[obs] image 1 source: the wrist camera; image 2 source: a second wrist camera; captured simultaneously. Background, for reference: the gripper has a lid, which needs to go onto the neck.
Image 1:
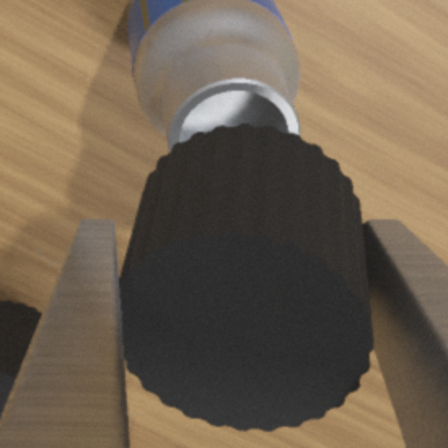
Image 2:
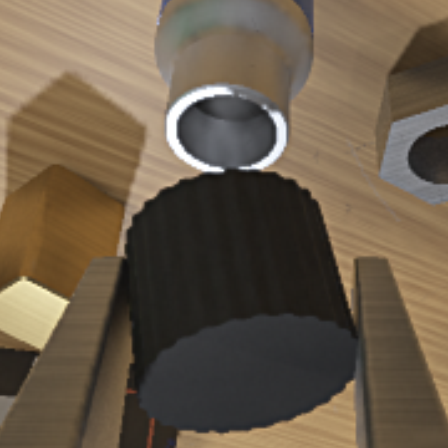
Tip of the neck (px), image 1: (234, 138)
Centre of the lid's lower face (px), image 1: (248, 217)
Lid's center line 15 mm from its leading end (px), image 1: (240, 302)
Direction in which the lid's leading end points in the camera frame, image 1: [0.24, -0.45, 0.86]
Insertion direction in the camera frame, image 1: [0.03, -0.46, 0.89]
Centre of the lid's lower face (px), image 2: (226, 237)
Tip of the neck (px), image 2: (226, 133)
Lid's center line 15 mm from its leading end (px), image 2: (244, 339)
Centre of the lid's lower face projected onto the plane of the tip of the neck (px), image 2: (234, 135)
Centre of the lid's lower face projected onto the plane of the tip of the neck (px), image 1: (226, 136)
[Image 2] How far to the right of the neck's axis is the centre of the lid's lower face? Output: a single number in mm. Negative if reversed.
1.1
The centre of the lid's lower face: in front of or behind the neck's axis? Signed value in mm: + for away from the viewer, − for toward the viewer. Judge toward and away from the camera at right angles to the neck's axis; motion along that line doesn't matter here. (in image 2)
0.2
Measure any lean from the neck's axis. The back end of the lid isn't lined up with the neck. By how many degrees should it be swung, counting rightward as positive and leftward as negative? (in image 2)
-12°
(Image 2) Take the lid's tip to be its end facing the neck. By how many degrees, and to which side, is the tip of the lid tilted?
12° to the left
